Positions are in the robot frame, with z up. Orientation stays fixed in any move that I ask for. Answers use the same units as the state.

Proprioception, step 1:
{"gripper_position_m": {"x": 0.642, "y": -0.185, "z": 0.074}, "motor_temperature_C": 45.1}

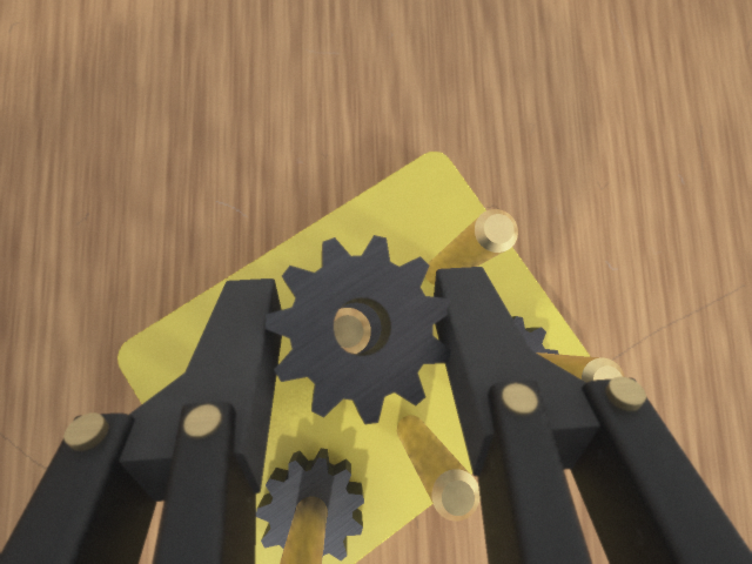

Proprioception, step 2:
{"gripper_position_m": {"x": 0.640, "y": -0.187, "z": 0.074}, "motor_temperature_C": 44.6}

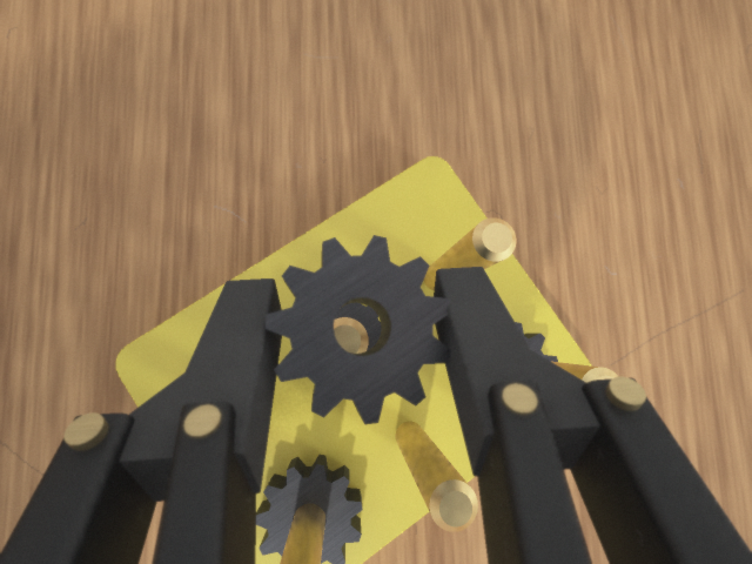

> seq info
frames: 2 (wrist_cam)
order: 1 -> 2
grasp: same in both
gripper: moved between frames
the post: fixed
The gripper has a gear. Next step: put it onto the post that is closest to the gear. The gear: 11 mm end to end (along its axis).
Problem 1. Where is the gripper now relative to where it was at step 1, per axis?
{"x": -0.002, "y": -0.002, "z": 0.000}
